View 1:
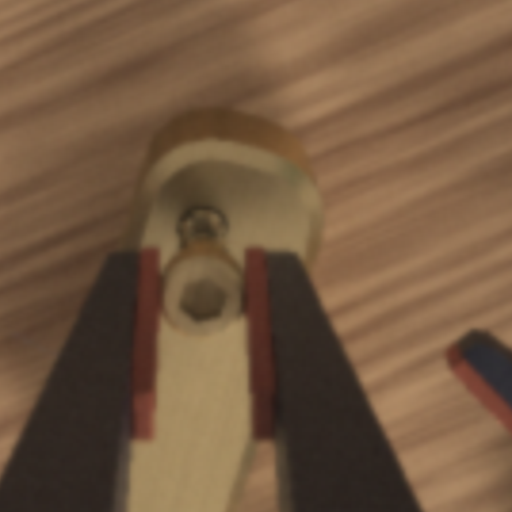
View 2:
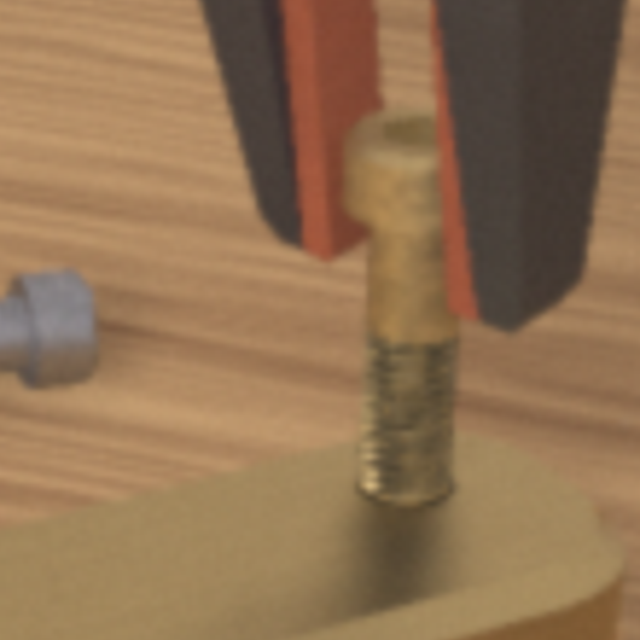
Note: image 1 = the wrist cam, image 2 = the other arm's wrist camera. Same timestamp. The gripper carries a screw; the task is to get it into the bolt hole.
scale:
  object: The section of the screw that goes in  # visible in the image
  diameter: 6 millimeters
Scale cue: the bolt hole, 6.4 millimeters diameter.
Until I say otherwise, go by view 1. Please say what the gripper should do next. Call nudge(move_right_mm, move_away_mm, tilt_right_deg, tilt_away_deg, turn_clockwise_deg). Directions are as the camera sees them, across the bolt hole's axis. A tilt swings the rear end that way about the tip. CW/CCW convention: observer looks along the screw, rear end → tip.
nudge(0.0, -0.2, 0, 0, 0)
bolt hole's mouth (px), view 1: (202, 230)
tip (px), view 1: (202, 232)
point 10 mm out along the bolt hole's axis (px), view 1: (202, 257)
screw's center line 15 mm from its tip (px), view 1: (202, 273)
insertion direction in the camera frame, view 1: [0.00, -0.25, 0.97]
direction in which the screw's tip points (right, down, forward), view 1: [0.00, -0.25, 0.97]
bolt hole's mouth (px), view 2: (405, 484)
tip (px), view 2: (403, 483)
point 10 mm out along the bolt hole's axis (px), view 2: (413, 339)
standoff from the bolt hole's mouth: 0 mm
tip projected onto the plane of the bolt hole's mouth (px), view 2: (403, 485)
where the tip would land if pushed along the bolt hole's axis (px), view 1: (202, 232)
